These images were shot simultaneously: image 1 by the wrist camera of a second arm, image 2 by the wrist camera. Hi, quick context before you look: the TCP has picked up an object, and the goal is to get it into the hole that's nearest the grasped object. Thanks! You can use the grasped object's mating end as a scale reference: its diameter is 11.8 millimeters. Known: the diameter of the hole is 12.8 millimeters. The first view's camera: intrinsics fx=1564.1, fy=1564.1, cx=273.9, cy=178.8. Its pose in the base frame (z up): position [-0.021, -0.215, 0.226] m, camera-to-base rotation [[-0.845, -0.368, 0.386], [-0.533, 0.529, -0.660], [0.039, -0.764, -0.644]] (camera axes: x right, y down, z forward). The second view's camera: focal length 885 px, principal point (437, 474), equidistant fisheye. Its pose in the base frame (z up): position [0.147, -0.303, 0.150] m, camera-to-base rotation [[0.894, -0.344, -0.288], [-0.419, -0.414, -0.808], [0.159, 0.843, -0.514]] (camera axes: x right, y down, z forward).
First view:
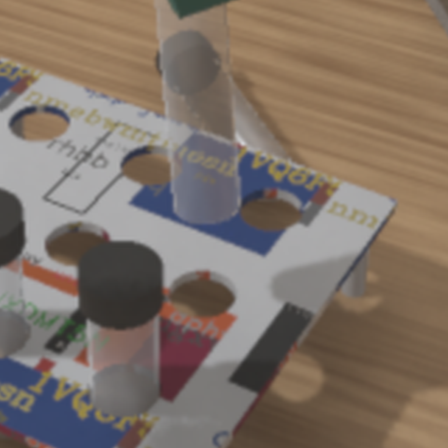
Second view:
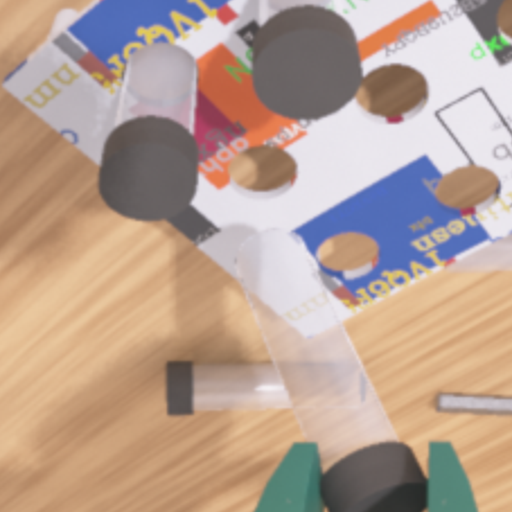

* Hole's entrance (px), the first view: (202, 293)
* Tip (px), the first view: (207, 210)
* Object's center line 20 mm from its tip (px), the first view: (199, 107)
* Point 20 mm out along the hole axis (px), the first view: (203, 212)
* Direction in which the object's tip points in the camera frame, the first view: [0.05, 0.90, 0.44]
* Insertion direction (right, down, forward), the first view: [-0.04, 0.76, 0.64]
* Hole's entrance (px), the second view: (262, 172)
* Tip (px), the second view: (267, 252)
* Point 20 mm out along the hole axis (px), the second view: (265, 248)
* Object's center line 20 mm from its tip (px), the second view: (306, 340)
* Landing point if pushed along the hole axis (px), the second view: (264, 176)
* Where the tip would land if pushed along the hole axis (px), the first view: (206, 291)
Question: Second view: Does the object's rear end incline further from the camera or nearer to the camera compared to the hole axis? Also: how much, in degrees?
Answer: 2° further
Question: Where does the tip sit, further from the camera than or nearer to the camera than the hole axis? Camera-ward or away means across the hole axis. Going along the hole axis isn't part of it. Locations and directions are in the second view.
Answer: Further
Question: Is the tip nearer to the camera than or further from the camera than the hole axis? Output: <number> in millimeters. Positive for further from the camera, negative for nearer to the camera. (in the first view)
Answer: 1
